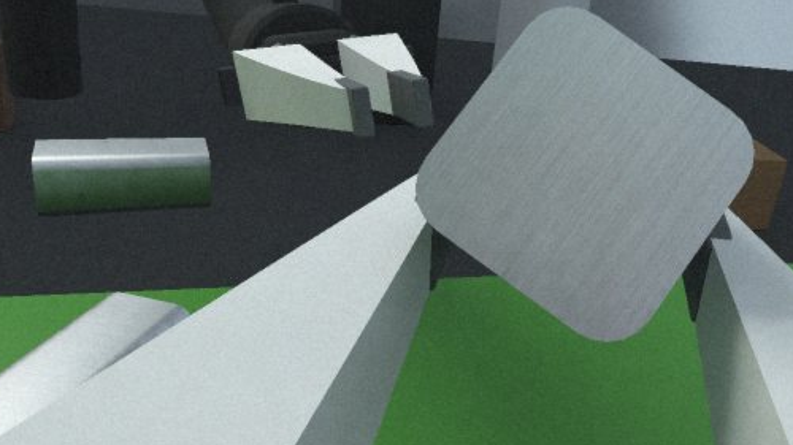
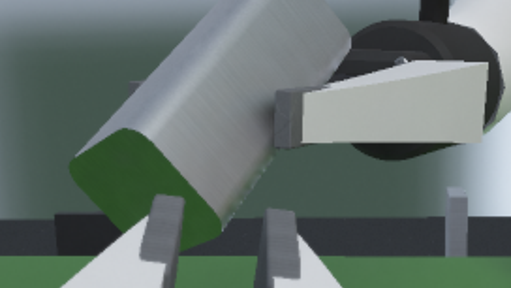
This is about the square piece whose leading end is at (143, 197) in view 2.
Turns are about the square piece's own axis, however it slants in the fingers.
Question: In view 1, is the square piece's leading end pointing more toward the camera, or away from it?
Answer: away

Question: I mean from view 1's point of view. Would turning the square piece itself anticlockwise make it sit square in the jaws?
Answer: yes
